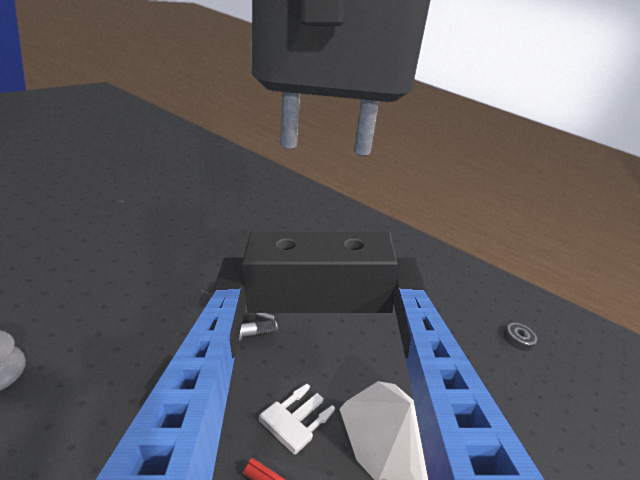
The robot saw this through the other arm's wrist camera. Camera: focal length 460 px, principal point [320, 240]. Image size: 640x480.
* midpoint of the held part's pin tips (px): [325, 149]
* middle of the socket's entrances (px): [320, 244]
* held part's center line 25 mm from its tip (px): [335, 48]
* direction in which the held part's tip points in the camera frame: [-0.09, 0.81, 0.58]
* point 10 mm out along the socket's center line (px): [320, 212]
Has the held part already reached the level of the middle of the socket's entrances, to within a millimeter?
no
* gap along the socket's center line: 25.6 mm
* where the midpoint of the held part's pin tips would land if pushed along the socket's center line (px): [324, 234]
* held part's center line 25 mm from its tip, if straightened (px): [325, 46]
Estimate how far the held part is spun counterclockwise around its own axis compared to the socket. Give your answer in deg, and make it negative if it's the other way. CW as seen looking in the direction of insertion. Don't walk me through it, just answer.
-1.2
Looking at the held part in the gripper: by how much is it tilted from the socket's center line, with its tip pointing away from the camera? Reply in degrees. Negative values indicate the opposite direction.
2.8
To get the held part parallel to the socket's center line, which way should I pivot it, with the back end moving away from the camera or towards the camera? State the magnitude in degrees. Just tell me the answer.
away, 2.8°
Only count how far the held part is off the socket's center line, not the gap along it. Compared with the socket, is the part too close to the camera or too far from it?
Too far
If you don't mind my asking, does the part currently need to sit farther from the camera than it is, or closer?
closer
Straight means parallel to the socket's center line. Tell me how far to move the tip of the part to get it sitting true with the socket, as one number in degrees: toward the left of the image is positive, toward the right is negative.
-5.0°
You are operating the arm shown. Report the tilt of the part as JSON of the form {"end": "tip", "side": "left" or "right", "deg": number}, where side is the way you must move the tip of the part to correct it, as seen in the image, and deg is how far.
{"end": "tip", "side": "right", "deg": 5.0}
